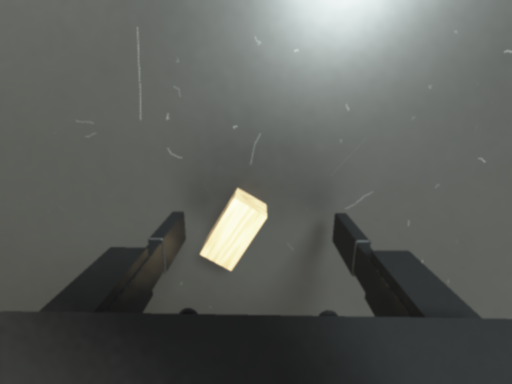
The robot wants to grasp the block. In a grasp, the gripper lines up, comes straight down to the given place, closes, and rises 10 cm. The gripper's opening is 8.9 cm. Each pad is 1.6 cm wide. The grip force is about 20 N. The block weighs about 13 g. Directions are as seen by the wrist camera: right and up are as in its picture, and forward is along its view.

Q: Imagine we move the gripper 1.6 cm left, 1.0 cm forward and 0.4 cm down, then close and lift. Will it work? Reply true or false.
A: true

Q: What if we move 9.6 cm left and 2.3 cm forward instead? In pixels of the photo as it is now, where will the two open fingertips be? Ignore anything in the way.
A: (54, 221) and (182, 223)
